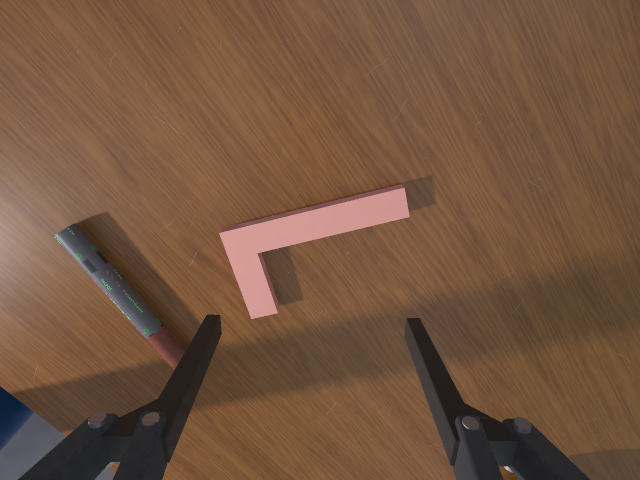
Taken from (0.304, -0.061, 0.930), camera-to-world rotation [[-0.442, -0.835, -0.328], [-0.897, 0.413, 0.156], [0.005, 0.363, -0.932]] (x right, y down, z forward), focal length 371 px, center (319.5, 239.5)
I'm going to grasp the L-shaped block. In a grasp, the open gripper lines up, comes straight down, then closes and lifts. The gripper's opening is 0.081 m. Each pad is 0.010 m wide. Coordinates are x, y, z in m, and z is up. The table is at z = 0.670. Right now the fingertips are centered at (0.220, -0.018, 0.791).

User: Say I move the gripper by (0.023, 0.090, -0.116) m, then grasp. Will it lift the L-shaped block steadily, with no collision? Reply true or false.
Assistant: false

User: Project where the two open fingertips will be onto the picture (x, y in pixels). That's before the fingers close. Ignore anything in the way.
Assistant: (139, 256) and (247, 259)

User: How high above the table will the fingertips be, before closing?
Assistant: 0.005 m
